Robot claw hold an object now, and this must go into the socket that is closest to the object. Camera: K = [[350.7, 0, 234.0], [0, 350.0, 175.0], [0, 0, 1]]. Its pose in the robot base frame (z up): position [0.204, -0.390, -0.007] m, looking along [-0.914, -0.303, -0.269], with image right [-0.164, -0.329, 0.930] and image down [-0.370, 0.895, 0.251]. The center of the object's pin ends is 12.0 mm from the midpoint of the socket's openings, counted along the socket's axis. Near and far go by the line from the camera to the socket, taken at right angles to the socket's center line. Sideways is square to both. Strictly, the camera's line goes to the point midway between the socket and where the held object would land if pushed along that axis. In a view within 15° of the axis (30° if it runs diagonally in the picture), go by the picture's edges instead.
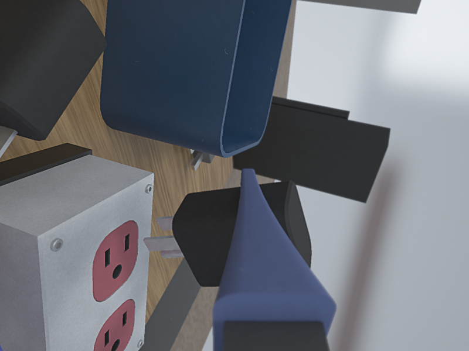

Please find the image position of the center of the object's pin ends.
(157, 242)
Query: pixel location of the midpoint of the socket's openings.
(117, 260)
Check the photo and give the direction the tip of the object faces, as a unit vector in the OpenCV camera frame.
[-0.92, 0.13, 0.36]
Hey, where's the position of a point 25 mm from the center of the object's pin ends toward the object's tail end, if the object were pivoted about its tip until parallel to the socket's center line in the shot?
(210, 261)
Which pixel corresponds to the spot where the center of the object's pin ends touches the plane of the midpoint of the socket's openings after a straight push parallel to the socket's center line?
(133, 234)
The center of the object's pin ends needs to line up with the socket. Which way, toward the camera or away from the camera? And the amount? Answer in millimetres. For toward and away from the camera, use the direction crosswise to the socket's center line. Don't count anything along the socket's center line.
toward, 4.4 mm
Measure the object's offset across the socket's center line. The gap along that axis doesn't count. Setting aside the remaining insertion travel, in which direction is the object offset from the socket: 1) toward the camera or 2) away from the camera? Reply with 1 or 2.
2
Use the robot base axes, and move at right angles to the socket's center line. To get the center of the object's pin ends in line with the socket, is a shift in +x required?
yes
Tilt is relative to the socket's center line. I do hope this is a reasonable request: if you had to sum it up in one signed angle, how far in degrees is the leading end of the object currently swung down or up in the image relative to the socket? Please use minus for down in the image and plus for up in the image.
-18.3°
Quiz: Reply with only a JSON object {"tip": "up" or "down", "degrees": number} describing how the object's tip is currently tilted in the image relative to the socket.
{"tip": "down", "degrees": 18.3}
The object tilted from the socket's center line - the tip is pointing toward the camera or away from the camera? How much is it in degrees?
away, 13.4°
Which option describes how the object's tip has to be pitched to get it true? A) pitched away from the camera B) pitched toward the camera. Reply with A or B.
B
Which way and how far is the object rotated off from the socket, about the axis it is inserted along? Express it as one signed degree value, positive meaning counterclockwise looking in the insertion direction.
+15.5°
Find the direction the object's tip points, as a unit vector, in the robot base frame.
[-0.23, 0.31, -0.92]
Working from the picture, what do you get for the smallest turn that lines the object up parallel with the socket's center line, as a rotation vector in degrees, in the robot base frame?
[-18, -13, 0]
